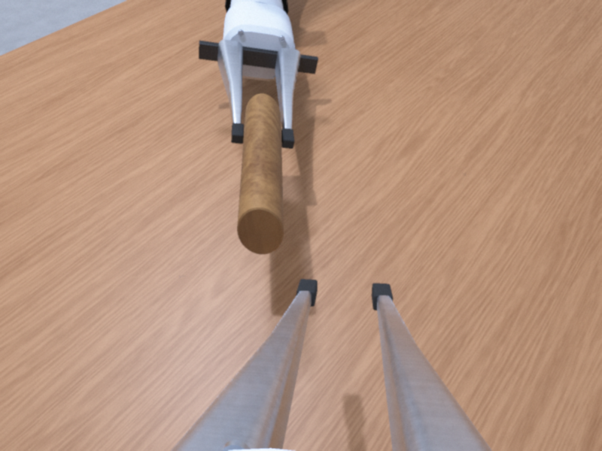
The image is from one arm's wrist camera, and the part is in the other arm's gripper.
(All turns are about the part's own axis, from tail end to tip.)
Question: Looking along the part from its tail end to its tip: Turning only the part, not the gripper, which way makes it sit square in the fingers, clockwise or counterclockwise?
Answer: Counterclockwise
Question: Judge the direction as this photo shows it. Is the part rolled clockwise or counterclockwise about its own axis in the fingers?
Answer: Counterclockwise
